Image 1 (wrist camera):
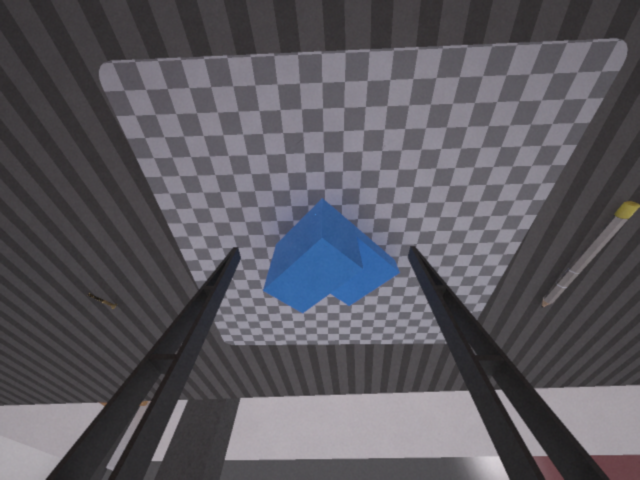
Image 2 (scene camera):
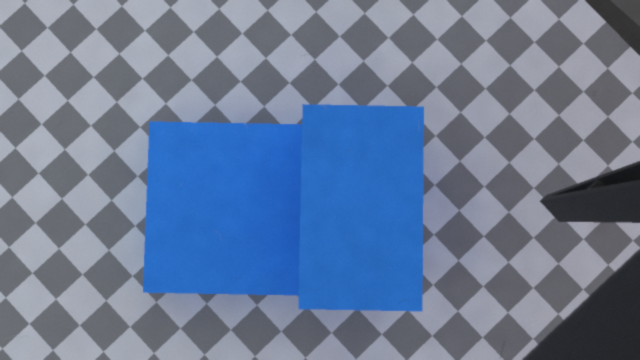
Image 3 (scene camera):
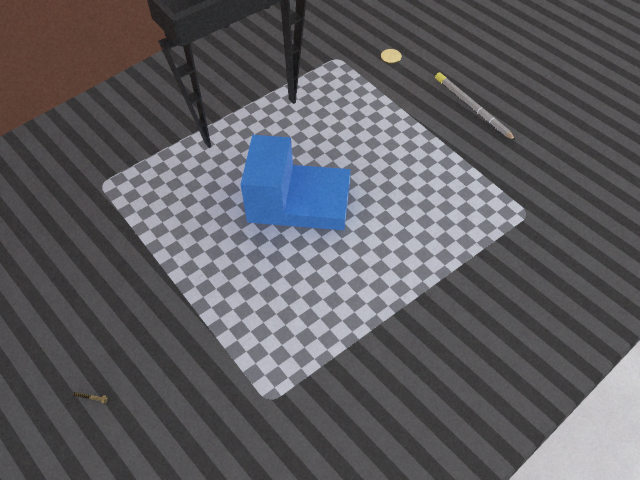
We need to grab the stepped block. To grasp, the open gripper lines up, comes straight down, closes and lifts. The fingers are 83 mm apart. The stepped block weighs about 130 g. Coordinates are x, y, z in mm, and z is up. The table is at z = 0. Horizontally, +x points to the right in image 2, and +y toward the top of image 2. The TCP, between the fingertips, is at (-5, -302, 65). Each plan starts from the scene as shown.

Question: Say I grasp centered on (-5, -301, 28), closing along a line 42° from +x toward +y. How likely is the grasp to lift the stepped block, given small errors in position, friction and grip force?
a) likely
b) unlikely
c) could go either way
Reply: b

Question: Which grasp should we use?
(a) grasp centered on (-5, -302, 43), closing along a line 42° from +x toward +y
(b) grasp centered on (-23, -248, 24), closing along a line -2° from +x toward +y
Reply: (b)

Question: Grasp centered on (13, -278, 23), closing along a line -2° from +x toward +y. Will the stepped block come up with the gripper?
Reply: No

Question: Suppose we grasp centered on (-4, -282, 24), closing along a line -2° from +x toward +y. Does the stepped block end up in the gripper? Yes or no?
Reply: Yes

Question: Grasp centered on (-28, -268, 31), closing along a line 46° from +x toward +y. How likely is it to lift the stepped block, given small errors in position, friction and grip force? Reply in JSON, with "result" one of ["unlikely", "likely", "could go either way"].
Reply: {"result": "could go either way"}

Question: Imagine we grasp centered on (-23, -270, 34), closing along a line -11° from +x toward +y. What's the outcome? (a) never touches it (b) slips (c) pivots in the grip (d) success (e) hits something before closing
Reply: d

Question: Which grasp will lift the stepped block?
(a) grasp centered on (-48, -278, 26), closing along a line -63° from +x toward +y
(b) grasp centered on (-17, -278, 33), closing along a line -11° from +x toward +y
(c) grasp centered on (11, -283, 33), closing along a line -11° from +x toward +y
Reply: (b)

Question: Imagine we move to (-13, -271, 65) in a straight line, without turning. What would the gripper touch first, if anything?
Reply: Nothing

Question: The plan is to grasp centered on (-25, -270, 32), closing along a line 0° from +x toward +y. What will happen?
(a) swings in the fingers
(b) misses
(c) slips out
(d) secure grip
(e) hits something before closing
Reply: d

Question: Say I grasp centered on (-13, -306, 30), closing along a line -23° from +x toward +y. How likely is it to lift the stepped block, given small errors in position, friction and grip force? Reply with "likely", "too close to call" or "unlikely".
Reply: unlikely
